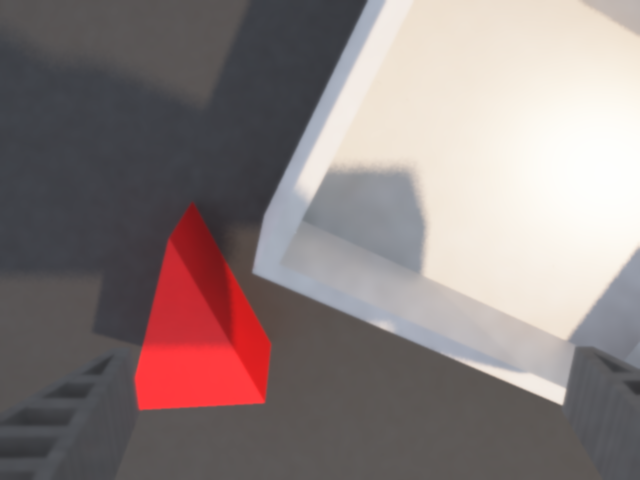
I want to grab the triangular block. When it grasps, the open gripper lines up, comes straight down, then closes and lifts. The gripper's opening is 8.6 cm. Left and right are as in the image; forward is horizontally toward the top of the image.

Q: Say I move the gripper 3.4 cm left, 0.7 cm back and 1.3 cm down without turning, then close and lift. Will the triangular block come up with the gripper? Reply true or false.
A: false
